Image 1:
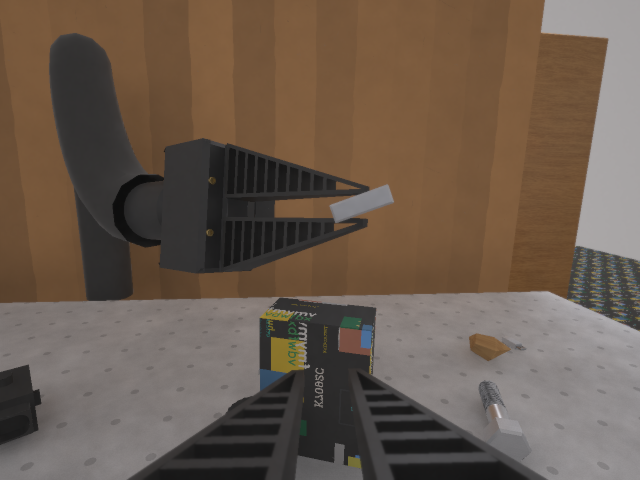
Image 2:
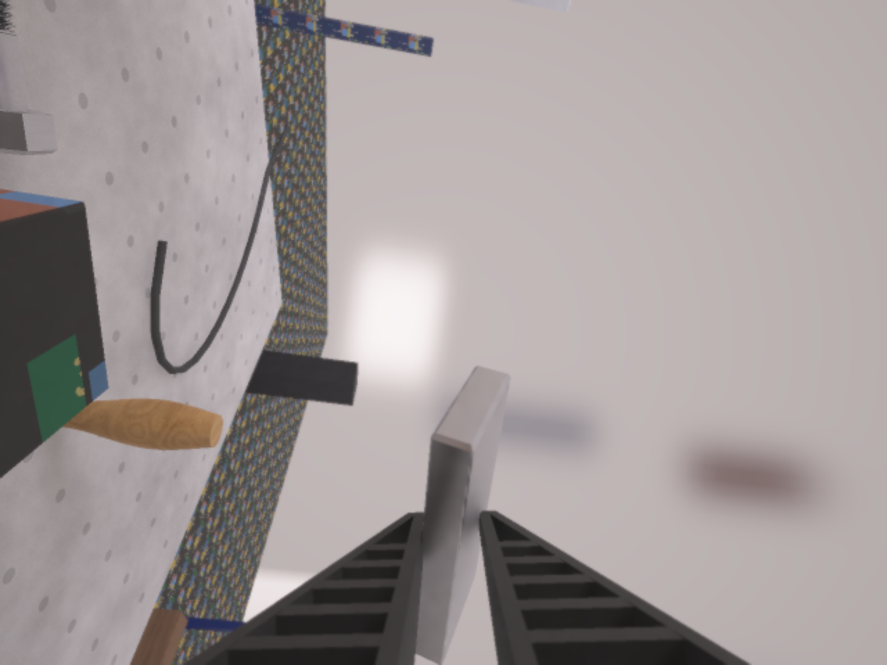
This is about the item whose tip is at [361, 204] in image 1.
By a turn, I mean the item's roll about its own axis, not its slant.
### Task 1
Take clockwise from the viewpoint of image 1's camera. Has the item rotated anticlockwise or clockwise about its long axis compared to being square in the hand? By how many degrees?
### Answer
22 degrees anticlockwise
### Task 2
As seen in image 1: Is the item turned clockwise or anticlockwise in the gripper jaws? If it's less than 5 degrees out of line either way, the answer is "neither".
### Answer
Anticlockwise
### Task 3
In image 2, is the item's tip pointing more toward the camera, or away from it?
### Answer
Away
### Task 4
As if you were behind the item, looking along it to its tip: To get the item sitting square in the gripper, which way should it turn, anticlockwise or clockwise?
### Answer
Anticlockwise
